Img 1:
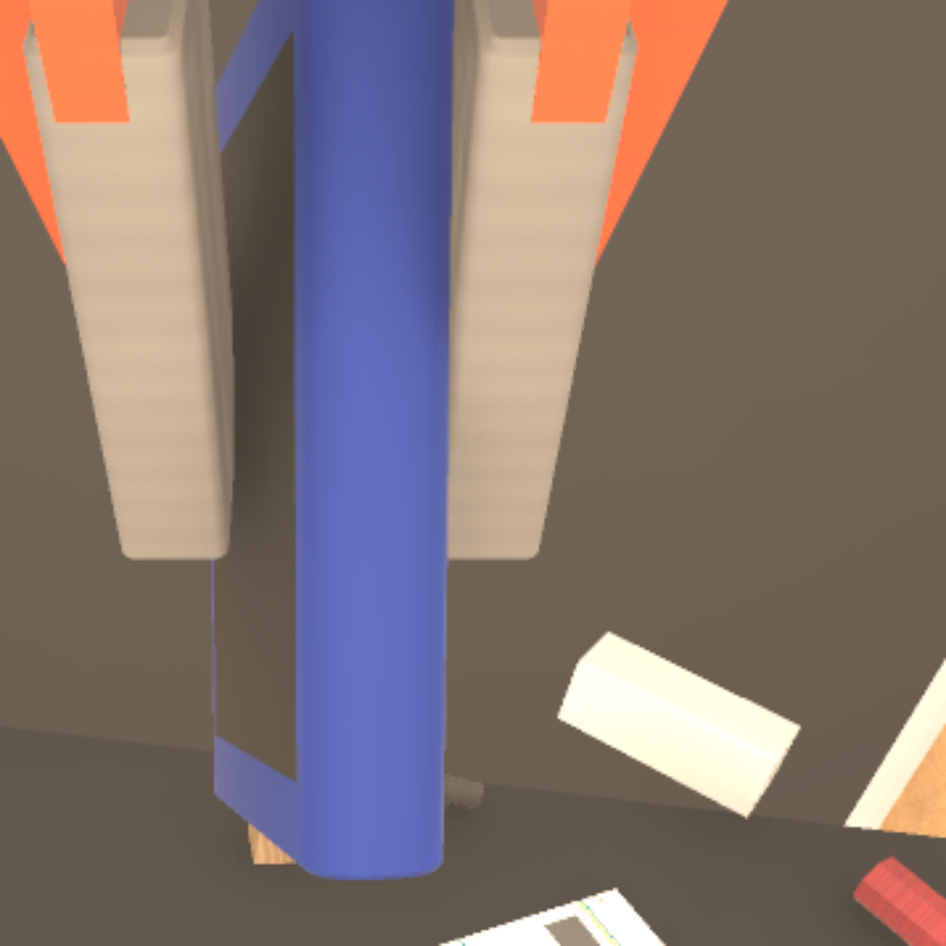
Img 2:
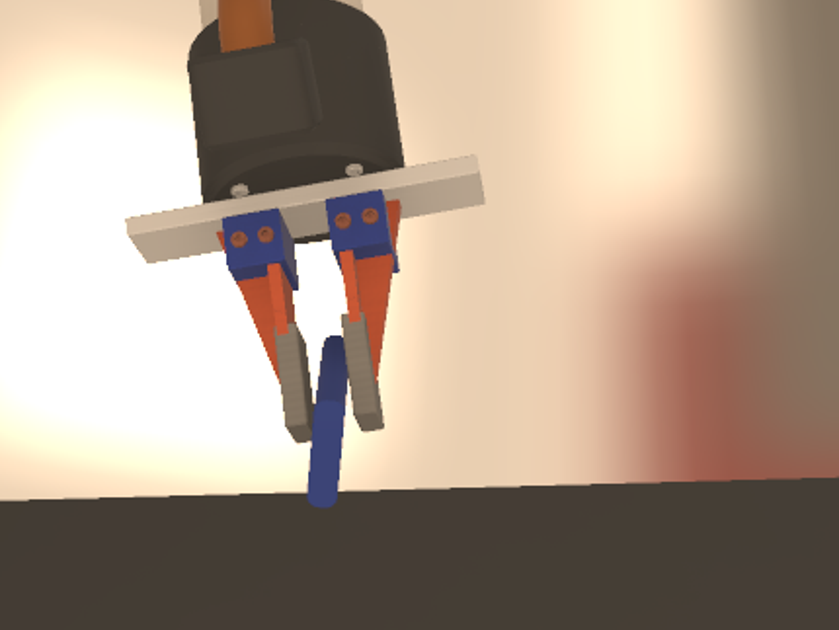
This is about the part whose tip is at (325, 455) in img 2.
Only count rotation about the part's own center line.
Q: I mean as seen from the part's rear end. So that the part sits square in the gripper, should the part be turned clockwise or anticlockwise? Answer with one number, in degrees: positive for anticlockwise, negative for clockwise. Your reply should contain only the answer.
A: -16.3
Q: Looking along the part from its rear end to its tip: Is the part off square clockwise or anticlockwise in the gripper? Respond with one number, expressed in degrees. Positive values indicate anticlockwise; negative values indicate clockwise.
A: 16.3
